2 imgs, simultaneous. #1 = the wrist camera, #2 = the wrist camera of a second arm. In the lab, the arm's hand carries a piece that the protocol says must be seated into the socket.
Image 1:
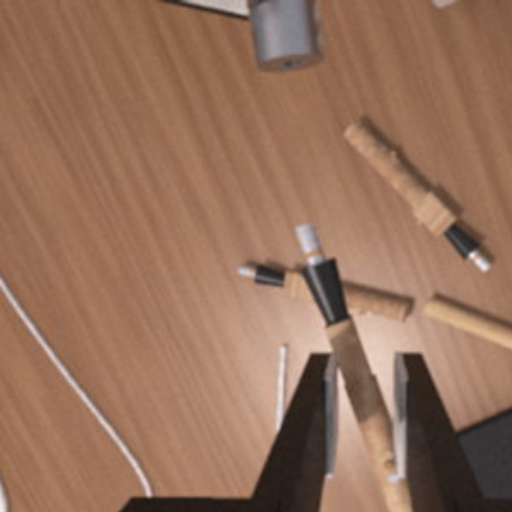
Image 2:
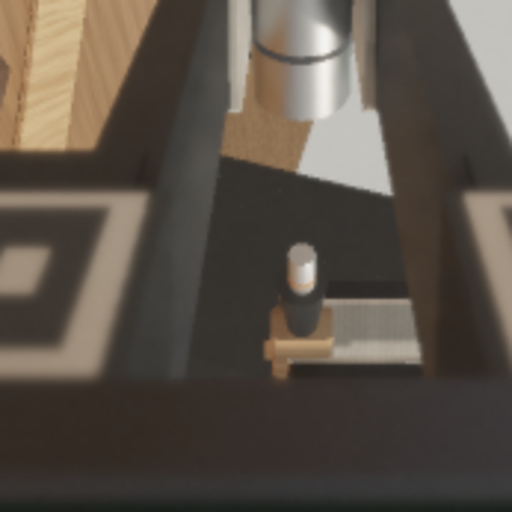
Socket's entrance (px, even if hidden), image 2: (301, 88)
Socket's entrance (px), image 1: (290, 63)
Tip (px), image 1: (303, 225)
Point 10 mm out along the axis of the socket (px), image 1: (299, 123)
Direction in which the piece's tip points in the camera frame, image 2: [0.00, -0.69, -0.72]
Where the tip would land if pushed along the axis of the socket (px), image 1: (279, 65)

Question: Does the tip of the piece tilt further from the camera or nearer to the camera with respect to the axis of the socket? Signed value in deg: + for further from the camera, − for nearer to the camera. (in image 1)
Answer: 1
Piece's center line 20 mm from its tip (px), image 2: (302, 324)
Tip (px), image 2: (301, 254)

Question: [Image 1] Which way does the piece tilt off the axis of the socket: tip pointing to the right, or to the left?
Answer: Left
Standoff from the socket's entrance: 28.0 mm
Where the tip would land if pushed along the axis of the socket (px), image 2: (301, 98)
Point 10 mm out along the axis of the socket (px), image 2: (301, 147)
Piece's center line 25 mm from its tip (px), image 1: (347, 347)
